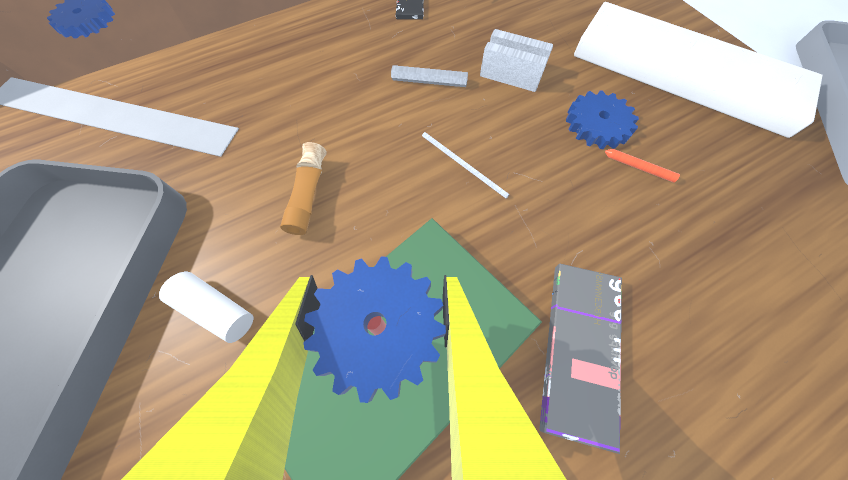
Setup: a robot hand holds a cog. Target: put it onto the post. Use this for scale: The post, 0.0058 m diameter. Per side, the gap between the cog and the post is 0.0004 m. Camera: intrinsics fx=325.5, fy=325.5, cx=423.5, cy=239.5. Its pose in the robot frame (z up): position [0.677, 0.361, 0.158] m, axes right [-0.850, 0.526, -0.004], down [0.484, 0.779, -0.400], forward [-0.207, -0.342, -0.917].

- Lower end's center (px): (378, 327)
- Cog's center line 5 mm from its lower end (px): (375, 324)
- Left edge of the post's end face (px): (363, 320)
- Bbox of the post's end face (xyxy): [363, 311, 381, 329]
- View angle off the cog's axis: 11°
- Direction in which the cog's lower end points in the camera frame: [0.00, 0.39, 0.92]
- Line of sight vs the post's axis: 13°
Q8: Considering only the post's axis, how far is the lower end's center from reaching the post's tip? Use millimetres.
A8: Can't tell exactly when looking along the axis: about 3 to 15 mm. A look from the side would settle it.
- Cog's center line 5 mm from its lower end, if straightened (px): (375, 324)
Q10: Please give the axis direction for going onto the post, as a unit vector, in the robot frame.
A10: [0.00, 0.00, -1.00]
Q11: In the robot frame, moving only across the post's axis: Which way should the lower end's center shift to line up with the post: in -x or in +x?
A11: +x
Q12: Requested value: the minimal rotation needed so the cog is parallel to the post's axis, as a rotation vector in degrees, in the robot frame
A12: [1, 0, 0]
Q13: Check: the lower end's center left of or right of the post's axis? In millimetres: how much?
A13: Right, 3 mm
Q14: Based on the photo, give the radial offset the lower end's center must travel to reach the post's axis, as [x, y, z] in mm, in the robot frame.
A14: [0.8, -4.0, 0.0]
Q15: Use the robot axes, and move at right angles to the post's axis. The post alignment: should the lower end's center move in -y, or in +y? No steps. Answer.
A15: -y
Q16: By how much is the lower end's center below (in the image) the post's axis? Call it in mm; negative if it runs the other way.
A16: 3
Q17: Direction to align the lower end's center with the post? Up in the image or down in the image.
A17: Up
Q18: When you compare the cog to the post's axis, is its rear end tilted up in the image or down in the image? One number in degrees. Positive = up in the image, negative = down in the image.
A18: -1
